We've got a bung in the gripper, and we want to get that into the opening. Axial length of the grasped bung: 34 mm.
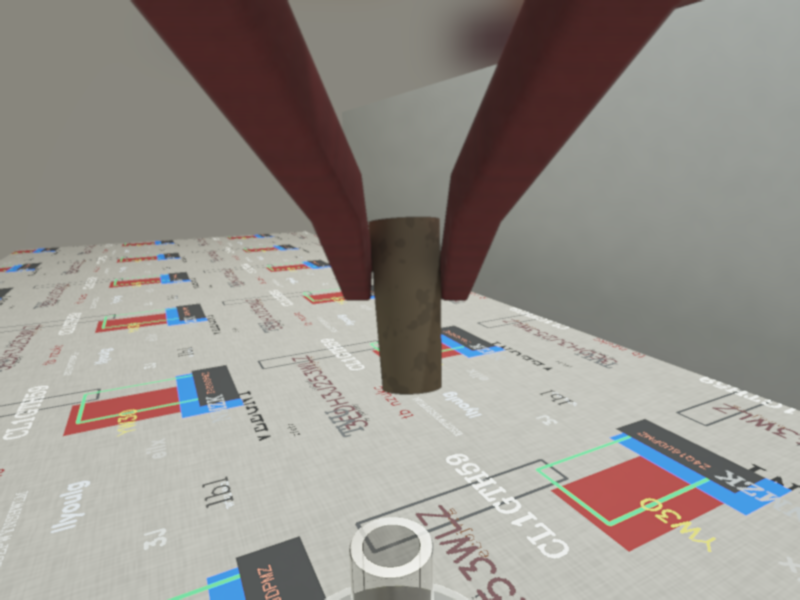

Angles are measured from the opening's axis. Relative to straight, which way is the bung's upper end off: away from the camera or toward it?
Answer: Its upper end is off away from the camera.
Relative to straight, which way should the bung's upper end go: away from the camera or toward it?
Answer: Its upper end should go toward the camera.
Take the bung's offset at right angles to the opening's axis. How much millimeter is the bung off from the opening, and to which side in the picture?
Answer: 5.0 mm to the right
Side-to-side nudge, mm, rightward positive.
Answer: -5.0 mm
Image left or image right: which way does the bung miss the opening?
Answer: Image right
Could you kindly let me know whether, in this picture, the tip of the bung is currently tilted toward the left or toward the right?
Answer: The tip is tilted toward the right.
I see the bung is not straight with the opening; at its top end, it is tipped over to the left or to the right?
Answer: It is tipped to the left.
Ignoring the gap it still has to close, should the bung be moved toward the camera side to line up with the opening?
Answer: No
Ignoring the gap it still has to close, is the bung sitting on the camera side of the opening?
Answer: Yes
